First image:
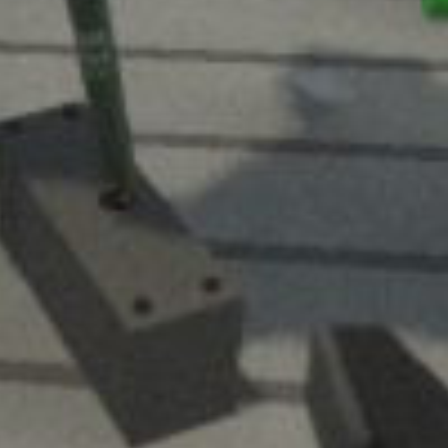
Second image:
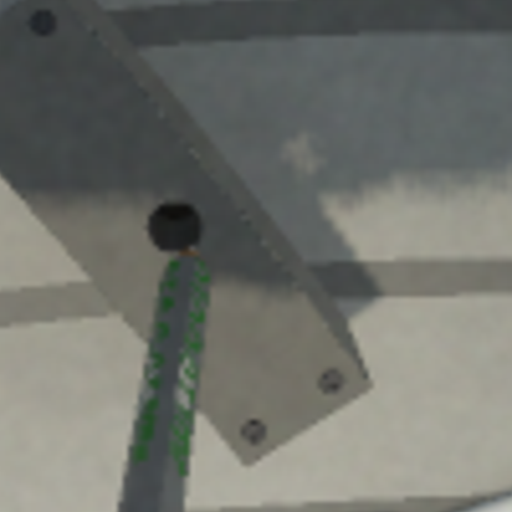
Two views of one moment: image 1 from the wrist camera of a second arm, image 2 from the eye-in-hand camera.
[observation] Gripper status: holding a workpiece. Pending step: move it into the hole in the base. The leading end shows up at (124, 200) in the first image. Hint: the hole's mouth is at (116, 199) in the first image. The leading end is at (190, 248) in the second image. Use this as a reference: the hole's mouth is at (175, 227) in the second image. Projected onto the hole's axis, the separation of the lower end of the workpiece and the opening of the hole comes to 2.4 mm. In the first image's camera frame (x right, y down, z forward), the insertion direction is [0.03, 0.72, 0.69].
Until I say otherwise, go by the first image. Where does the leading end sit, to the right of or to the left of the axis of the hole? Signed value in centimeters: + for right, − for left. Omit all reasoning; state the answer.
+0.2

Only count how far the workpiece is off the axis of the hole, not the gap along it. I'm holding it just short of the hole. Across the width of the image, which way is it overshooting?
To the right.

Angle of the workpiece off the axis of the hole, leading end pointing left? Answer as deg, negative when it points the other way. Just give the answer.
-7

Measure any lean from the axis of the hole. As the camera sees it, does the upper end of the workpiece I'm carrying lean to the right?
No

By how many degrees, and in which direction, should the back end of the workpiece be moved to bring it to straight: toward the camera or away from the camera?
11°, away from the camera

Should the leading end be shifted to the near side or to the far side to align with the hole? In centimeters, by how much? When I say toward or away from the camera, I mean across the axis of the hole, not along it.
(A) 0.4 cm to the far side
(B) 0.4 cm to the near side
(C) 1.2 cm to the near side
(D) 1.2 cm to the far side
A

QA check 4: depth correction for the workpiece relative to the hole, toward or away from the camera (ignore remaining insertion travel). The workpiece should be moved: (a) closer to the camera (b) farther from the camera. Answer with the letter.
b
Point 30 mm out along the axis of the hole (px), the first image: (114, 90)
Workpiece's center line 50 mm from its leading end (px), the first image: (92, 32)
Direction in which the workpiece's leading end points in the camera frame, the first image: [0.15, 0.57, 0.81]
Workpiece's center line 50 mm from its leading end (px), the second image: (165, 410)
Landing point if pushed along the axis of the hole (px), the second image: (190, 244)
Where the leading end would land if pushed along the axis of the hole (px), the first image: (124, 208)
